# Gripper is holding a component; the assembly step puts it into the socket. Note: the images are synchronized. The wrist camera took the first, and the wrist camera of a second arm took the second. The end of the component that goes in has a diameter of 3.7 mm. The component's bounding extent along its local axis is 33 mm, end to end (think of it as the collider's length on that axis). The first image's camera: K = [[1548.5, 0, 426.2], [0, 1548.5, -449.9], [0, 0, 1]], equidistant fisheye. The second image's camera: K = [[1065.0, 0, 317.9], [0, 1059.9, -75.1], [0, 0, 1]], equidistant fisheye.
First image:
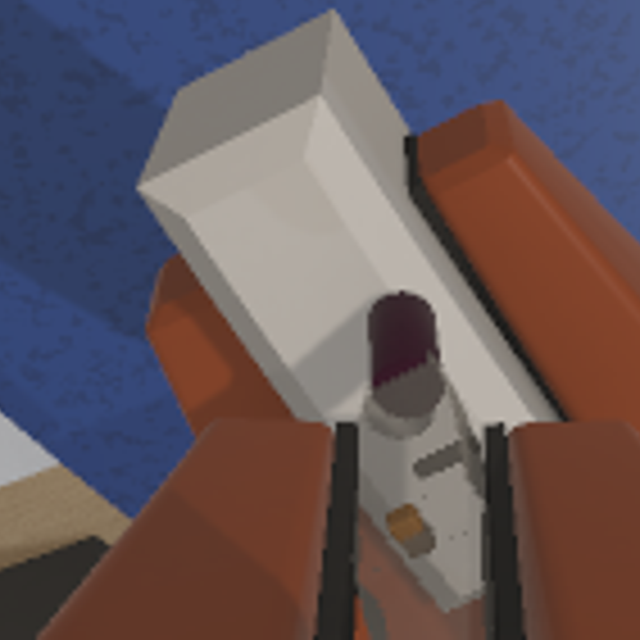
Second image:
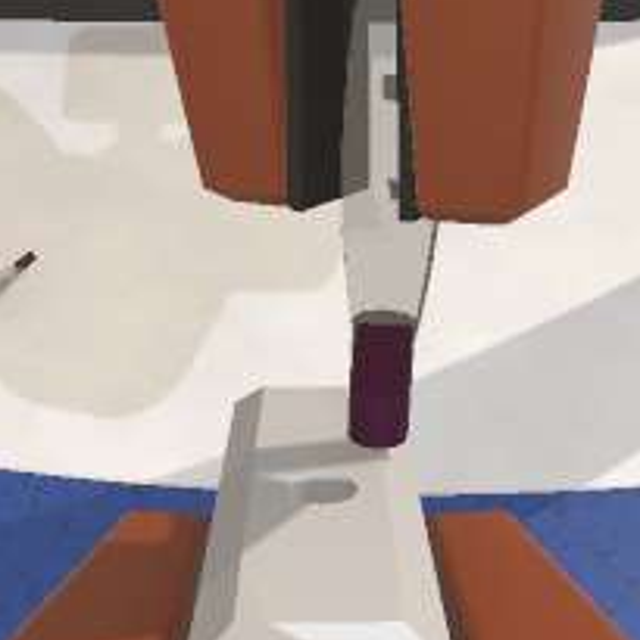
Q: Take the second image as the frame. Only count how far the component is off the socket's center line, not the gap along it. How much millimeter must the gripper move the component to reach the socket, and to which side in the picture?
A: 3.2 mm to the left

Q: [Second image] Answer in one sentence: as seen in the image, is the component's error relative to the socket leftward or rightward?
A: Its error is rightward.

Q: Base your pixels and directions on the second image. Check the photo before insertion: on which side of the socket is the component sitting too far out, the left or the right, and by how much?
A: The right, 3.2 mm

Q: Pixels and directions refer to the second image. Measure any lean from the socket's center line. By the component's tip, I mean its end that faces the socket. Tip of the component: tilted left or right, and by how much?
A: Left by 2°

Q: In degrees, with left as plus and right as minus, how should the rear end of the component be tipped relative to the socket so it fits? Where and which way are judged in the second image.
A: +2°

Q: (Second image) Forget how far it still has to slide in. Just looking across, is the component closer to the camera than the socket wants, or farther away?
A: farther away
